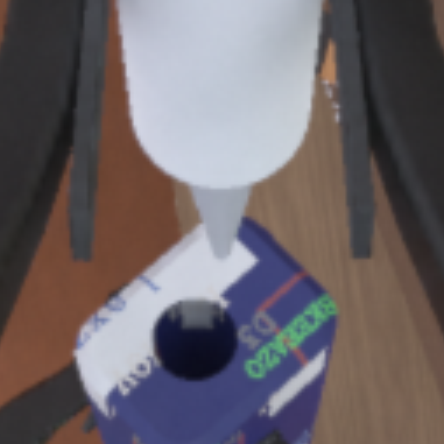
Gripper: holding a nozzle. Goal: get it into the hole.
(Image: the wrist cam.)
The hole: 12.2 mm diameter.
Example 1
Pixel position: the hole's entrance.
(194, 339)

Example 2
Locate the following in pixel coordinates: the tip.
(221, 251)

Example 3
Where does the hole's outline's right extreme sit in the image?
(238, 337)

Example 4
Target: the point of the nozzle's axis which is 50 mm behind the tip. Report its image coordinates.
(220, 93)

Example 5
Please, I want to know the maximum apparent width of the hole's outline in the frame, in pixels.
87 px

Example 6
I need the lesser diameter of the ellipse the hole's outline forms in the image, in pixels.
82 px

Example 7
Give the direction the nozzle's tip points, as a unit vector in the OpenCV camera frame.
[0.01, 0.46, 0.89]

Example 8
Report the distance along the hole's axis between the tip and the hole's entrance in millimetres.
24.6 mm

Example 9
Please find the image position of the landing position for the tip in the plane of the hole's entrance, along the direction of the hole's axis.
(222, 307)

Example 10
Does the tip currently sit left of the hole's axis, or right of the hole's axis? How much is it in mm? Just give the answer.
Right, 4.0 mm

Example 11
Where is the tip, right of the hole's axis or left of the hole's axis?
Right

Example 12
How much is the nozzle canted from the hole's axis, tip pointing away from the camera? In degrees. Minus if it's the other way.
0

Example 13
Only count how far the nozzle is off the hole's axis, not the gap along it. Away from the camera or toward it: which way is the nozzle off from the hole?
away

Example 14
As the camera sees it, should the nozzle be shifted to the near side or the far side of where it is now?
the near side

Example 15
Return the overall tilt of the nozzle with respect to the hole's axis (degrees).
0°
